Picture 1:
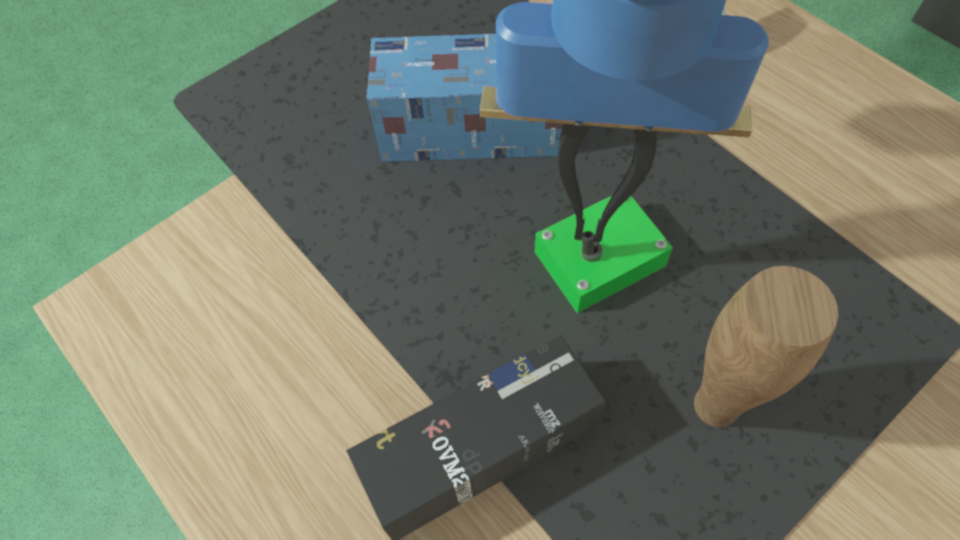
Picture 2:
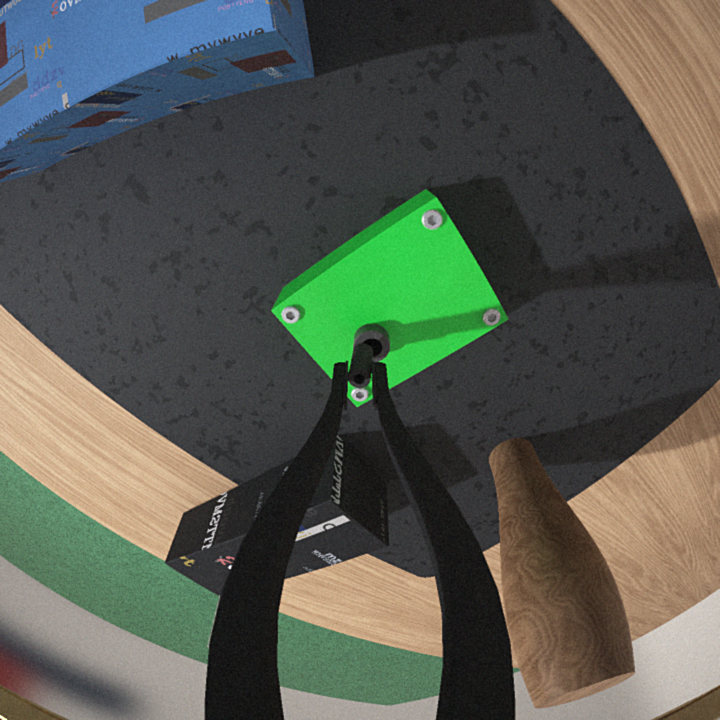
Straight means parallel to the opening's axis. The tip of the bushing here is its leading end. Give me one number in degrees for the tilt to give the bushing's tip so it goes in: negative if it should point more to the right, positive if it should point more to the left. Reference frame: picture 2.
+4°
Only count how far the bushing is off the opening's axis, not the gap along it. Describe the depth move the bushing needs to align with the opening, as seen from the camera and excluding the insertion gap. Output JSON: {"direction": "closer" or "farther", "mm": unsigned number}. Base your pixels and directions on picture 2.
{"direction": "closer", "mm": 1.7}
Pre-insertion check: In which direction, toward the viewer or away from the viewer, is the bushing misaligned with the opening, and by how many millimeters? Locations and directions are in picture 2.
Away from the viewer, 1.7 mm
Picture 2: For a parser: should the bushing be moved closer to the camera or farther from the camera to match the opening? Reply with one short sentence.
It should be moved closer to the camera.
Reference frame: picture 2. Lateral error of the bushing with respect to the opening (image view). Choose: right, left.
Left
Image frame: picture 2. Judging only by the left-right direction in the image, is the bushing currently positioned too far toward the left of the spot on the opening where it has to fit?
Yes
